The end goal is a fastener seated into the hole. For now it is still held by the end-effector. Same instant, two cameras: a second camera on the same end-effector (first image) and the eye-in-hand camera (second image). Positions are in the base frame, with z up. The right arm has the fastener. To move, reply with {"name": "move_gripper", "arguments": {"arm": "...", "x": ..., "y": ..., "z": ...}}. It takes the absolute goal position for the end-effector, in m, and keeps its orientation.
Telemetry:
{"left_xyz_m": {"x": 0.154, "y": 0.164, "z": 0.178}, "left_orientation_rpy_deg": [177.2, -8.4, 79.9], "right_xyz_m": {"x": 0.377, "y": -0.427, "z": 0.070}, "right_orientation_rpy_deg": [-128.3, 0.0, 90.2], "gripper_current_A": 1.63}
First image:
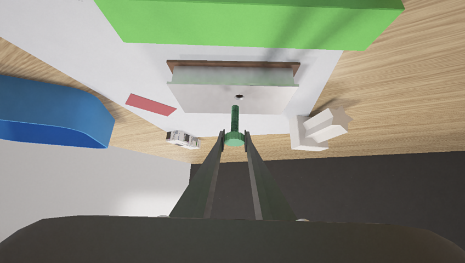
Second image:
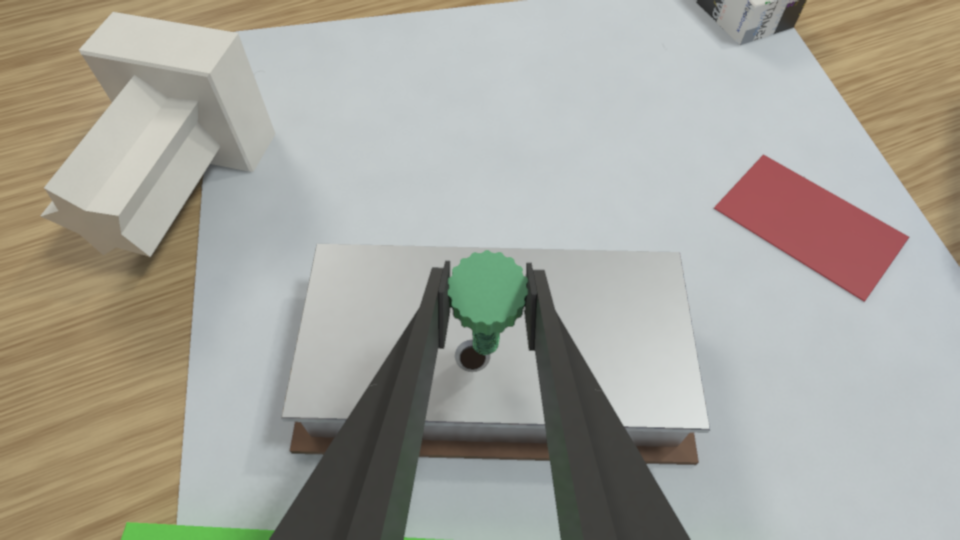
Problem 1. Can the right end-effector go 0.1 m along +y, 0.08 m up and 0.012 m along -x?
{"name": "move_gripper", "arguments": {"arm": "right", "x": 0.365, "y": -0.327, "z": 0.150}}
